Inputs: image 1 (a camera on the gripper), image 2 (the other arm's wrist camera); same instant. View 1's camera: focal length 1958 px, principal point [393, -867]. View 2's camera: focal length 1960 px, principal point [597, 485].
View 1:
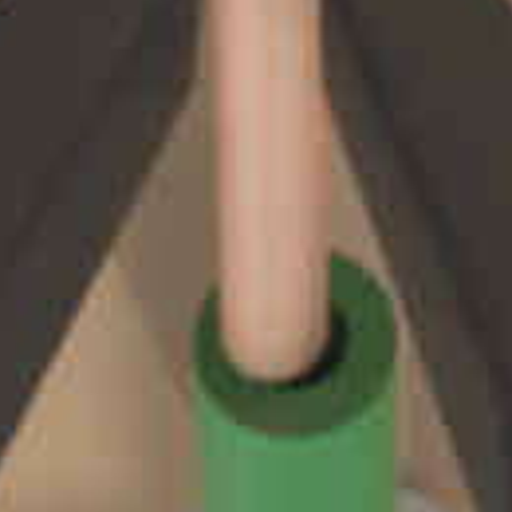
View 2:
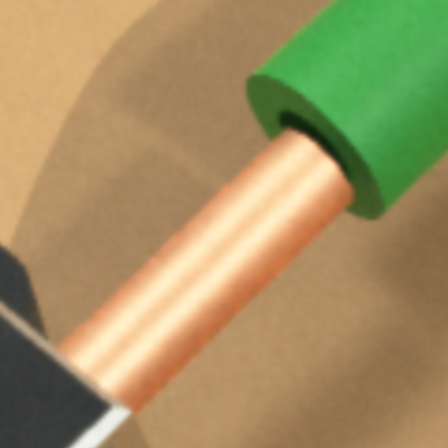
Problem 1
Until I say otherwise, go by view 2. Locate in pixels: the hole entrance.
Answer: [314, 148]

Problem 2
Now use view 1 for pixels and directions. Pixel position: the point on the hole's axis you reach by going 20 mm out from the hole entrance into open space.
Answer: [291, 171]

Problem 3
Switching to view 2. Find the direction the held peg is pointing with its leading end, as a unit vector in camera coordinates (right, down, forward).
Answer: [0.65, -0.71, 0.25]

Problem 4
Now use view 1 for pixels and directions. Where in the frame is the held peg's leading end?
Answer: [274, 330]

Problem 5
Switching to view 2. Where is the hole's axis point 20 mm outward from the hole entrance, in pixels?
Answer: [165, 289]

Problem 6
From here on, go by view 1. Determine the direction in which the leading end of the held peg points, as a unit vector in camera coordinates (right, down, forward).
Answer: [-0.01, 0.94, 0.33]

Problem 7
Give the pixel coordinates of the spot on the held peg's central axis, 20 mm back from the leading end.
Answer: [272, 153]

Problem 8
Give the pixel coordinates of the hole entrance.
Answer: [295, 337]

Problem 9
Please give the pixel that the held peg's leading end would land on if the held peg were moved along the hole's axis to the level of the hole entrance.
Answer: [274, 341]

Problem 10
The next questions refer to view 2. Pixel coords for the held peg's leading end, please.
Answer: [318, 166]

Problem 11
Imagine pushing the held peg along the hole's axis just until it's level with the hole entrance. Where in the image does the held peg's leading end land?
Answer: [328, 157]

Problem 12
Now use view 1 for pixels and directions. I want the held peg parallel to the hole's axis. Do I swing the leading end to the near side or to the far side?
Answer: Far side

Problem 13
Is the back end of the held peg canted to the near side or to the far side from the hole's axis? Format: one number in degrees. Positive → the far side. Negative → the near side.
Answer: 2.8

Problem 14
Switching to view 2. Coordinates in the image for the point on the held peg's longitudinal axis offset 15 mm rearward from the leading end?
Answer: [207, 274]
